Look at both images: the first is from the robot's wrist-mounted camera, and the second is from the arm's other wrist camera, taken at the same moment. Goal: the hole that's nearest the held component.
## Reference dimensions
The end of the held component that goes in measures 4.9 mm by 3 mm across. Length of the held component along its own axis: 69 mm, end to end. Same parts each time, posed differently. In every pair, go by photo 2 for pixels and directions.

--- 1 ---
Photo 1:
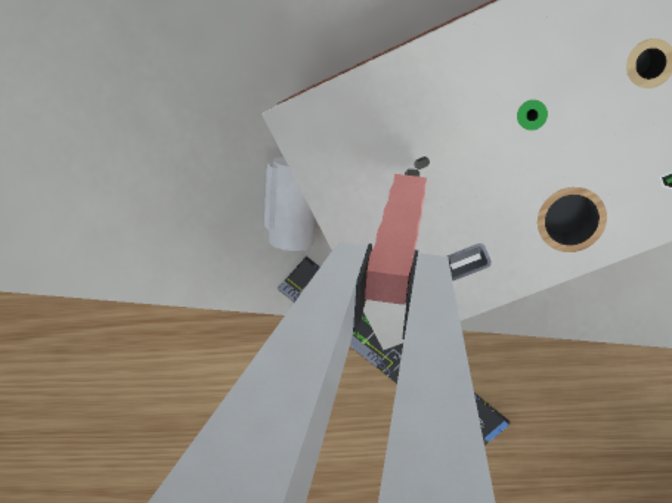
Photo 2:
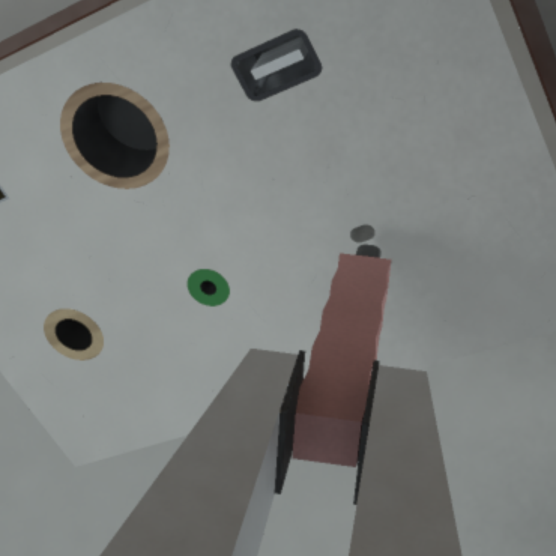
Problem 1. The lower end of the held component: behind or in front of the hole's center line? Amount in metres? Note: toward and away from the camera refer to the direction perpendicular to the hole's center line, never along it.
In front, 0.0019 m

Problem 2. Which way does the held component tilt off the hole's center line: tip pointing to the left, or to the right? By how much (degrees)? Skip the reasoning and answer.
Left, 1°

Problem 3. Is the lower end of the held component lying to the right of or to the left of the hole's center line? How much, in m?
Right, 0.0023 m

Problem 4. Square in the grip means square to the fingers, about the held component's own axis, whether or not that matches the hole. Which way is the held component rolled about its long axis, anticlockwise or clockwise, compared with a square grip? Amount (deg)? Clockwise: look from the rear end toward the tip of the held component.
0°
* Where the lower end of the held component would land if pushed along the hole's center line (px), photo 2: (375, 229)

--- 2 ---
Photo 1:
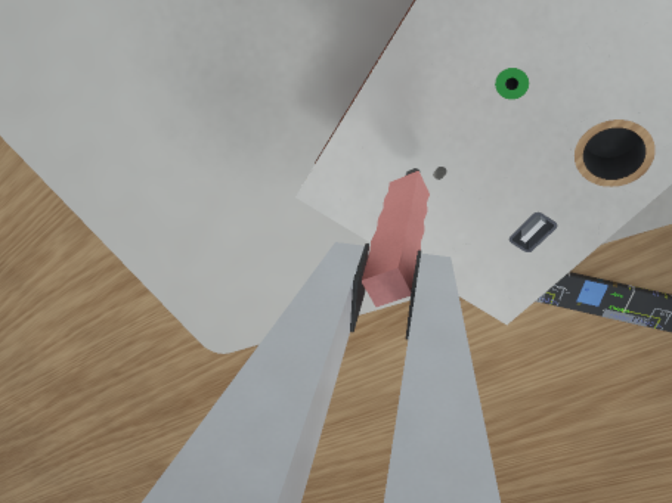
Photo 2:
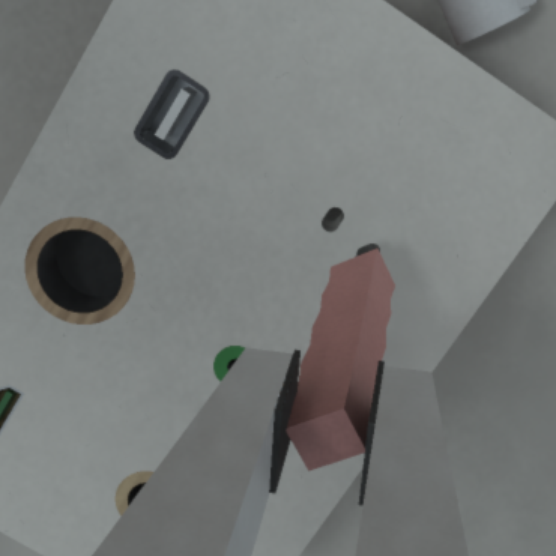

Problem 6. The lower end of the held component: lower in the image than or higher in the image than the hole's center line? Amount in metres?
Lower, 0.0046 m

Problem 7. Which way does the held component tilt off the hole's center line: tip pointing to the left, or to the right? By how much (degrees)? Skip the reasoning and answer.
Right, 6°

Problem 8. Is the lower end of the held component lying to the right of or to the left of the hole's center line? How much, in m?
Right, 0.0073 m

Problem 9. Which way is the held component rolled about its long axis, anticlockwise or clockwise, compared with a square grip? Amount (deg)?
Anticlockwise, 30°
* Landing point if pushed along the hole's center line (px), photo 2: (368, 241)
